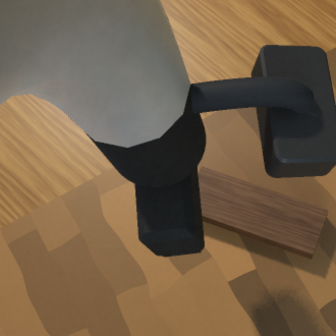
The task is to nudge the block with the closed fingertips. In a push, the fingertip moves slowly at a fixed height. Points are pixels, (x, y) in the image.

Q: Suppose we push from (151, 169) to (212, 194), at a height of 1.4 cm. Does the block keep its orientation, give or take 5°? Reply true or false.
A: true
